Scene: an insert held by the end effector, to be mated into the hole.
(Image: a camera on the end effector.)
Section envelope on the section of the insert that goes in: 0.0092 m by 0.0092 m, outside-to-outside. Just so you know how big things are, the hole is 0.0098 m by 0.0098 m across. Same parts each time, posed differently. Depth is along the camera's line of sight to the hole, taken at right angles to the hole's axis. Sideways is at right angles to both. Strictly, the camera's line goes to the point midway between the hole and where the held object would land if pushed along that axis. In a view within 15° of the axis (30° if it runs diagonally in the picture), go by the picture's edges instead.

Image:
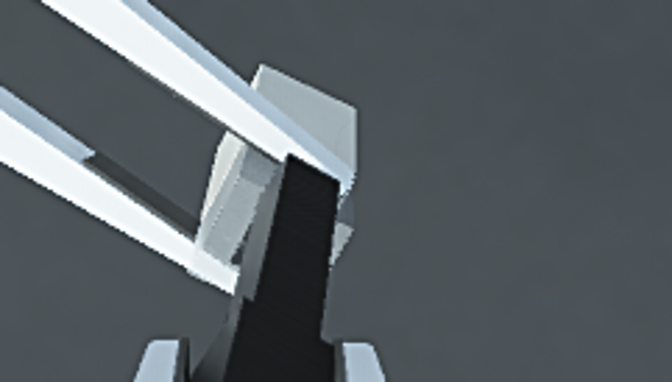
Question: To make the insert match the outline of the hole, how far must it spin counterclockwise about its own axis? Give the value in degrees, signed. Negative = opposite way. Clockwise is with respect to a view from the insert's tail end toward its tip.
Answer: 4
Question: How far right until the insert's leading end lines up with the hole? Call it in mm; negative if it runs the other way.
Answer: -3.5
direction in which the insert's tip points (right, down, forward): [0.10, -0.46, 0.88]

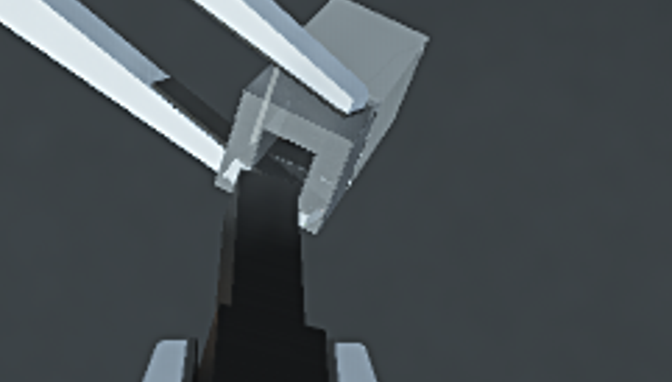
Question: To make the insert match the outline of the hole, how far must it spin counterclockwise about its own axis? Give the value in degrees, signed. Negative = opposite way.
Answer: -3
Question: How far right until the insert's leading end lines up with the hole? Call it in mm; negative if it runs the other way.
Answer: -1.2
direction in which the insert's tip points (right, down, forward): [-0.01, -0.42, 0.91]

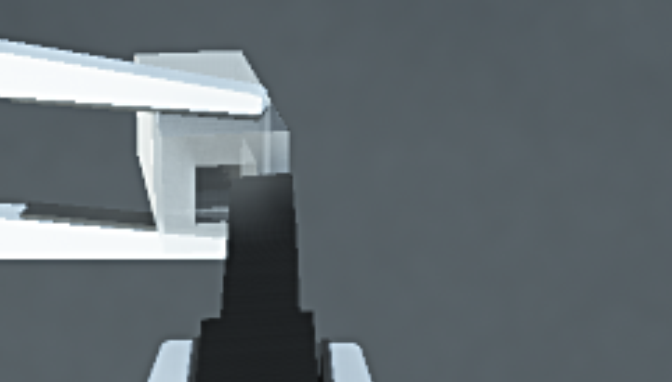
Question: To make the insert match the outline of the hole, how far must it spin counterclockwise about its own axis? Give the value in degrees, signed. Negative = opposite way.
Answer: -6
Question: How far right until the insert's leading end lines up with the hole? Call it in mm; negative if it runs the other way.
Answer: -5.0
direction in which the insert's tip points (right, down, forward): [-0.01, -0.42, 0.91]

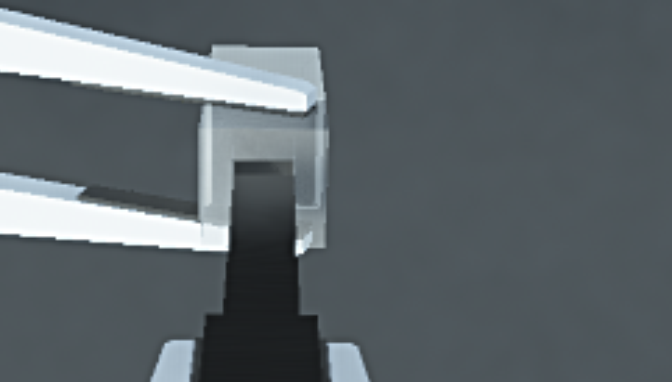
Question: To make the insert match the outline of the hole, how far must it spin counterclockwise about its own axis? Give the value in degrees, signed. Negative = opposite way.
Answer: 0
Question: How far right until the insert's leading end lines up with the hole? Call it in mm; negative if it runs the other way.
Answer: 0.0
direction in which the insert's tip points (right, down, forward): [-0.01, -0.42, 0.91]

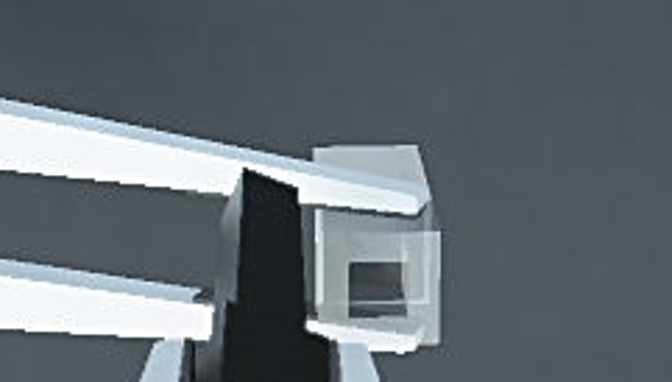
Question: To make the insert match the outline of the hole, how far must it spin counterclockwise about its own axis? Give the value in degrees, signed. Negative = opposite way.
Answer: 24
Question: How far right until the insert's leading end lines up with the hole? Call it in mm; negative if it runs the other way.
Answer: 18.3
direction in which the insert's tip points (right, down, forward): [-0.01, -0.42, 0.91]

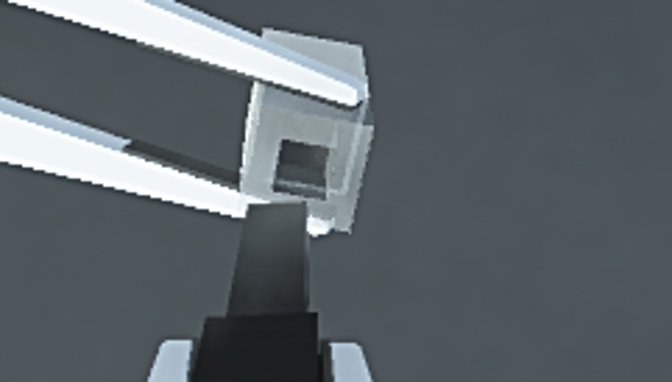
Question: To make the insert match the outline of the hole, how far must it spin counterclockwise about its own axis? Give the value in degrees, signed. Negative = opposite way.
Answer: -14
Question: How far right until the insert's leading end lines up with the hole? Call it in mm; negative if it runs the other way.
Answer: 4.0
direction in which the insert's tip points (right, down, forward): [0.03, -0.33, 0.94]

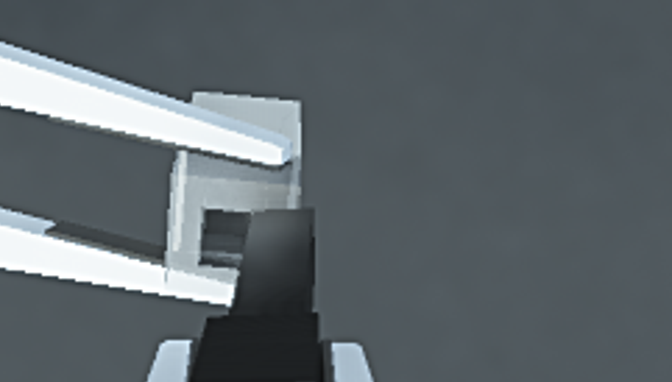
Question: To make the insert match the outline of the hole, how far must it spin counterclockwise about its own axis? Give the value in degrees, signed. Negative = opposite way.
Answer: -9
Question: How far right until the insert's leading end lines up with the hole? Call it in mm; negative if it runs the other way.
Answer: -8.3
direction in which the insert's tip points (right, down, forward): [0.05, -0.31, 0.95]

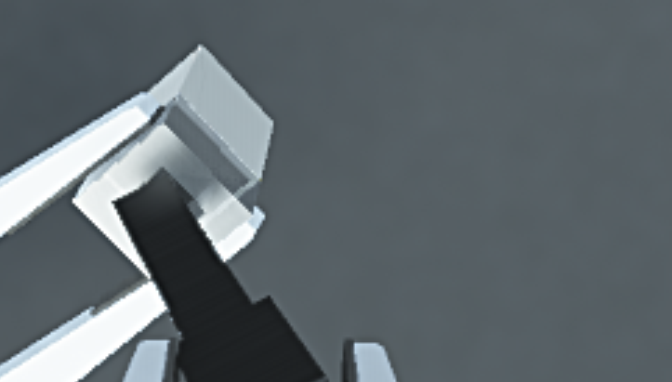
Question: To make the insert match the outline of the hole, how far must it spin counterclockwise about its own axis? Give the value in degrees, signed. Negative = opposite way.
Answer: 20
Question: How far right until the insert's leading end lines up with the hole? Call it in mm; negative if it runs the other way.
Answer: 1.3
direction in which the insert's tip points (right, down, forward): [-0.30, -0.39, 0.87]
